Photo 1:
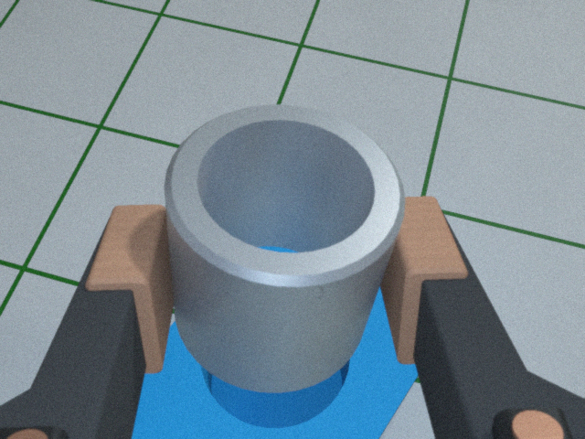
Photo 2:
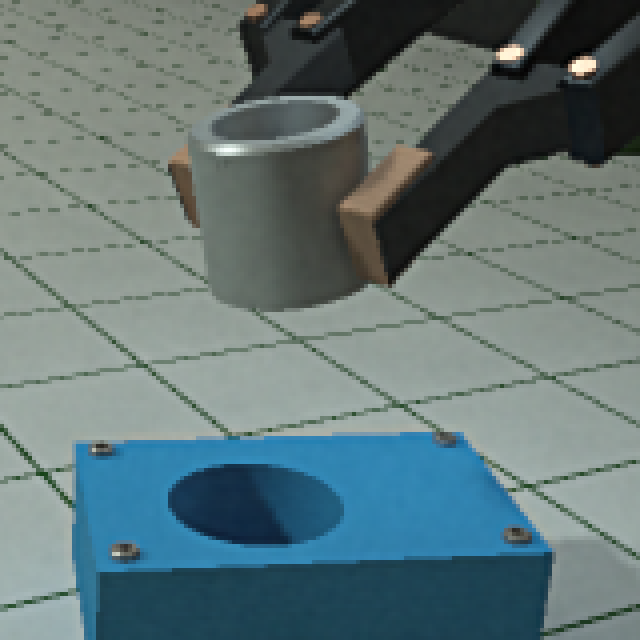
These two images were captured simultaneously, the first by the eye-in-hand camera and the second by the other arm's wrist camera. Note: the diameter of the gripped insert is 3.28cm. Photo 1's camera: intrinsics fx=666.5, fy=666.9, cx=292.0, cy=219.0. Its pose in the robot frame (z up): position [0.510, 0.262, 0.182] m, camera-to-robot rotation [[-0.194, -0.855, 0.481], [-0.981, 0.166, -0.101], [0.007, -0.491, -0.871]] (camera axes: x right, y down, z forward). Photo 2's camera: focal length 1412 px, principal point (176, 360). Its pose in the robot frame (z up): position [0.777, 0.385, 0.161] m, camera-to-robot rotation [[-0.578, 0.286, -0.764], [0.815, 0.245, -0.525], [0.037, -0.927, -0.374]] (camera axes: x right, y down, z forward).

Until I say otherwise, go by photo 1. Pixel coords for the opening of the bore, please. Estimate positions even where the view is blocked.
(275, 351)

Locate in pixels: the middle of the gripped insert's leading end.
(271, 302)

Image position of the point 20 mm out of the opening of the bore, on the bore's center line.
(273, 321)

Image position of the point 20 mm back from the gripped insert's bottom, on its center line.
(280, 230)

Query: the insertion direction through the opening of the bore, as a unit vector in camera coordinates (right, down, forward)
[-0.01, 0.49, 0.87]

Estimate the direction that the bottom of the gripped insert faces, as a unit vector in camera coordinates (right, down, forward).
[-0.09, 0.63, 0.77]

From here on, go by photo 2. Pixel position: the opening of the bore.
(255, 502)

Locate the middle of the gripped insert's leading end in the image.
(293, 275)

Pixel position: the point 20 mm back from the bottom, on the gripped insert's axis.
(281, 176)

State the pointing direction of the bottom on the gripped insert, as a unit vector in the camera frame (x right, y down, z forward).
[0.15, 0.90, 0.42]

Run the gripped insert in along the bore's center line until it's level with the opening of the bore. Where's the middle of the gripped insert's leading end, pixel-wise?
(277, 492)

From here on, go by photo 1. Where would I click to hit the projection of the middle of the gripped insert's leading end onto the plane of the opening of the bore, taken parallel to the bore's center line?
(275, 379)

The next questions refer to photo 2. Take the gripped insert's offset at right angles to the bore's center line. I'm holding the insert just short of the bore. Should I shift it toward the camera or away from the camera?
I should shift it toward the camera.

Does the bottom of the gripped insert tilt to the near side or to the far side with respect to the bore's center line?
Far side

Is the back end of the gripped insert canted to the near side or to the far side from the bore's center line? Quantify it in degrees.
Near side, 4.1°

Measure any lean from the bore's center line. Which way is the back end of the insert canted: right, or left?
It's canted left.

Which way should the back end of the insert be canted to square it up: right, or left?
It should be canted right.
